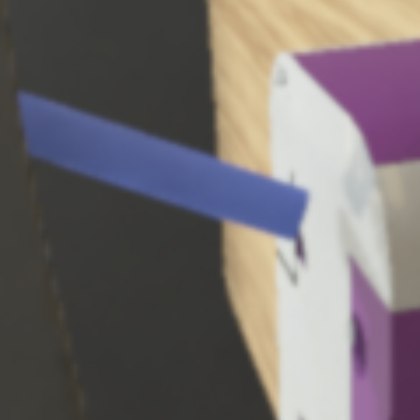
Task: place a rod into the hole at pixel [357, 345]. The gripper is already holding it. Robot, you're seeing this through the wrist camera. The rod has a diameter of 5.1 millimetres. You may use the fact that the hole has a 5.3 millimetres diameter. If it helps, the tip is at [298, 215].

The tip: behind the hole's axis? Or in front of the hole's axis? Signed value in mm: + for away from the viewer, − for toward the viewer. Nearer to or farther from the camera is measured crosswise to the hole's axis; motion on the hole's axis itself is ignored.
1.0
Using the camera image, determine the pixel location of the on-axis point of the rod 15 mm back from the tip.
[147, 164]
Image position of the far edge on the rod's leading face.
[292, 217]
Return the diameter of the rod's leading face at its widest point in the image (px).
55
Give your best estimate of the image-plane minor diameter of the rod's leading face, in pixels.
12
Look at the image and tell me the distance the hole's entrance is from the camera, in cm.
11.7 cm
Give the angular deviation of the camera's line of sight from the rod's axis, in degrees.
77
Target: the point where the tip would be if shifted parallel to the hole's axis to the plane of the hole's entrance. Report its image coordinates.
[338, 210]
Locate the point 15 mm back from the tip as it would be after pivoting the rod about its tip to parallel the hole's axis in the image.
[139, 234]
